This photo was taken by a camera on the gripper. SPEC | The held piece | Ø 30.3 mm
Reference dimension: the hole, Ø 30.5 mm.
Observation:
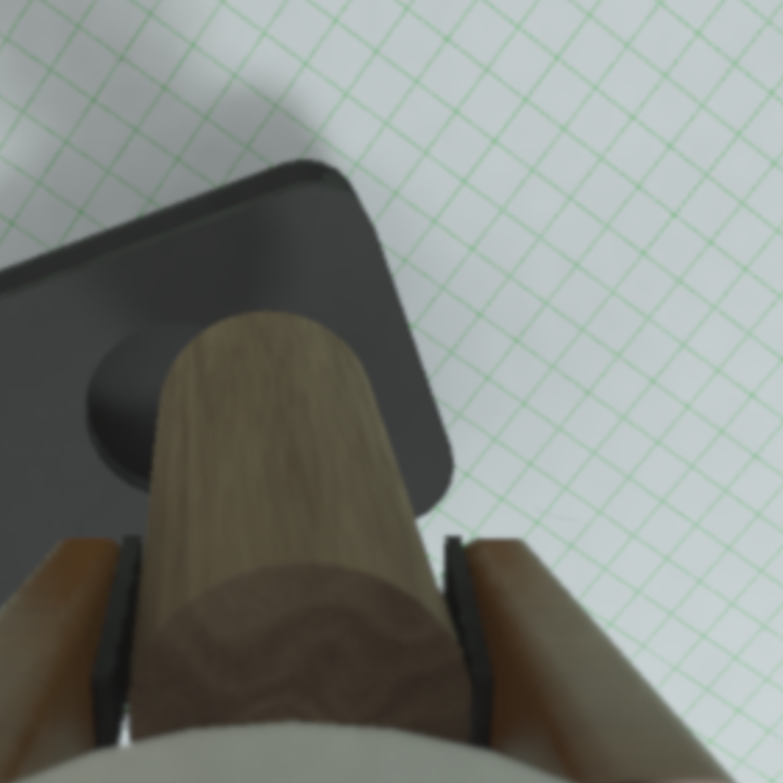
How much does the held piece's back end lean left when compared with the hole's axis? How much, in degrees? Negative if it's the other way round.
0
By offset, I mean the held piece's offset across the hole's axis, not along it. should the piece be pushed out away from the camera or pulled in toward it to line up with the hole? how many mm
pushed out away from the camera, 11.1 mm
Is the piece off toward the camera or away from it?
toward
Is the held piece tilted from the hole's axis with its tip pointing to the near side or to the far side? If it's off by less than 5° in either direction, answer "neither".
neither
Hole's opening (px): x=177, y=412
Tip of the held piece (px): x=266, y=415
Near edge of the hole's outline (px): x=174, y=323
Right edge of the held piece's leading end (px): x=373, y=414
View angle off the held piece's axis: 19°
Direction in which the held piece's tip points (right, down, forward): [-0.05, -0.35, 0.94]
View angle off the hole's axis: 18°
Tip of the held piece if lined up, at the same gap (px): x=171, y=490
